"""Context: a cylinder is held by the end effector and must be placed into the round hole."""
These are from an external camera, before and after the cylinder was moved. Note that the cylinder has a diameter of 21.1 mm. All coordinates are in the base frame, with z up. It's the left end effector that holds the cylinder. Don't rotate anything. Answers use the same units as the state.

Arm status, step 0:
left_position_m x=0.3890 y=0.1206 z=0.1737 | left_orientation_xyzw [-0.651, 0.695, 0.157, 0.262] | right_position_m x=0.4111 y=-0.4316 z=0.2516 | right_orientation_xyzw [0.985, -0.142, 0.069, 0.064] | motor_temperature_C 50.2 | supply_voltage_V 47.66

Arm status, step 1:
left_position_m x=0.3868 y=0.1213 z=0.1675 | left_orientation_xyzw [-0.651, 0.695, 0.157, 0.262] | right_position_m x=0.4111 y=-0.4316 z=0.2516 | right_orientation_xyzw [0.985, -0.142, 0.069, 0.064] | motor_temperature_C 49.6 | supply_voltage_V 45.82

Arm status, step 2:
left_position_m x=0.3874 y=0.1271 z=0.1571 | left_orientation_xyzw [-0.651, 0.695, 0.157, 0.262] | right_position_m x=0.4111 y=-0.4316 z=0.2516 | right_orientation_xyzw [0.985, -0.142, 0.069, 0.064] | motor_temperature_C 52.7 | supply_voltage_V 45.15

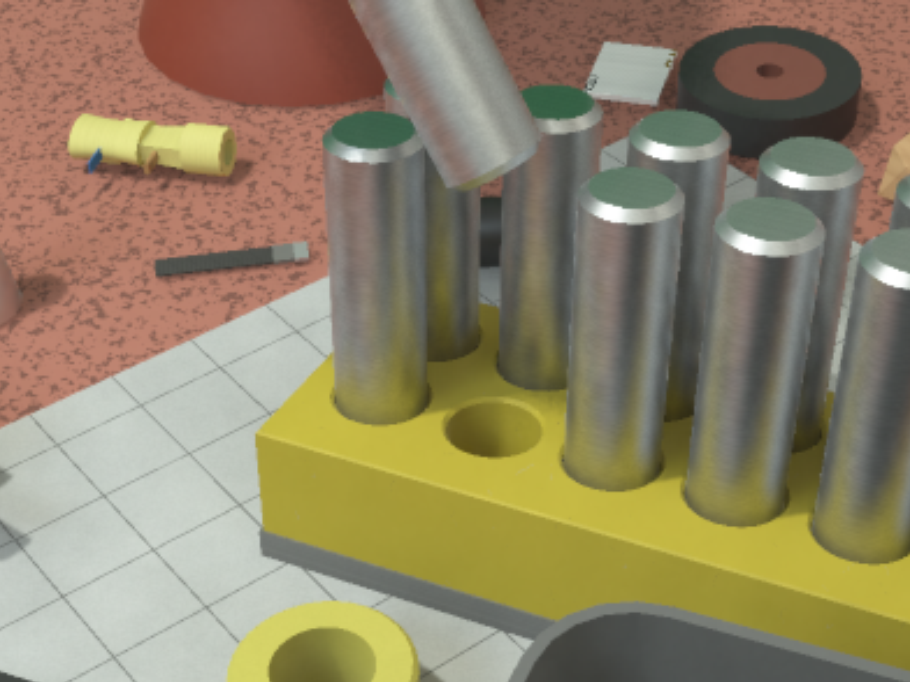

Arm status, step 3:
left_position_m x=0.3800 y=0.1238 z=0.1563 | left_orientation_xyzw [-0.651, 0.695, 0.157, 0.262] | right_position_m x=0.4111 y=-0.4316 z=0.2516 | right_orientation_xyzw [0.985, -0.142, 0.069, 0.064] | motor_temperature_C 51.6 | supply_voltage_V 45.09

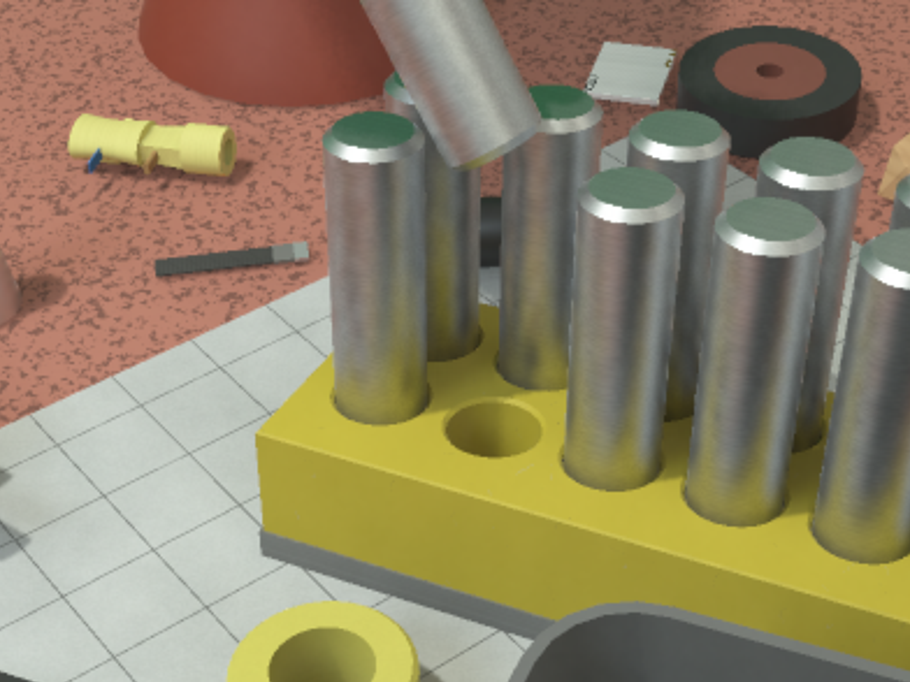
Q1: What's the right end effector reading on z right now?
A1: 0.2516
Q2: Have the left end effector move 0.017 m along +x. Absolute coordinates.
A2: x=0.3970 y=0.1238 z=0.1563
